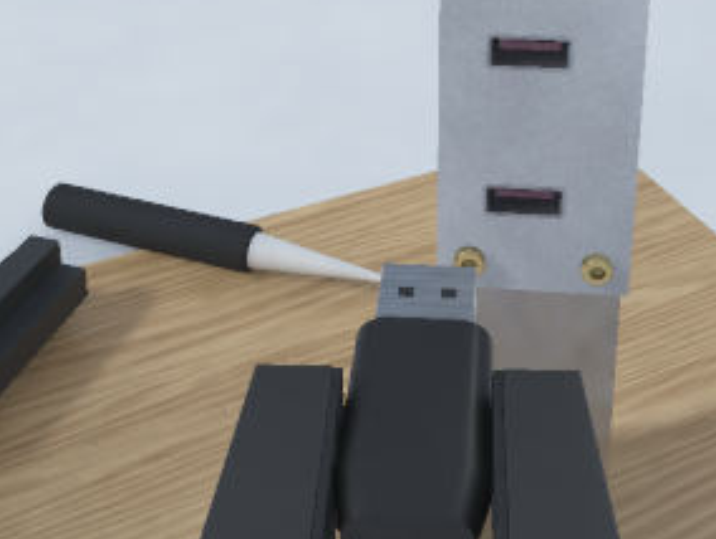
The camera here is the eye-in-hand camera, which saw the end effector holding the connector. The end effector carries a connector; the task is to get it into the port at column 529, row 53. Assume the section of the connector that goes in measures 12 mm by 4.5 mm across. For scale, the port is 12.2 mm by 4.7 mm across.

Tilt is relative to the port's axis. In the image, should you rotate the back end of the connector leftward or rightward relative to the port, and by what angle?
Leftward, 2°
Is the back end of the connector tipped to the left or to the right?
right
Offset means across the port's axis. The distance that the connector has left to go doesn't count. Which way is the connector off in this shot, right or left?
It's off to the left.
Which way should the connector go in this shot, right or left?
It should go right.
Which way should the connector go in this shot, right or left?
It should go right.
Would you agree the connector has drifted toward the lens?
No
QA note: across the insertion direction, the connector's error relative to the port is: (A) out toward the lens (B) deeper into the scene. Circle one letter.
B
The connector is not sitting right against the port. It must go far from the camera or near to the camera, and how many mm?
Near to the camera, by 12.7 mm.
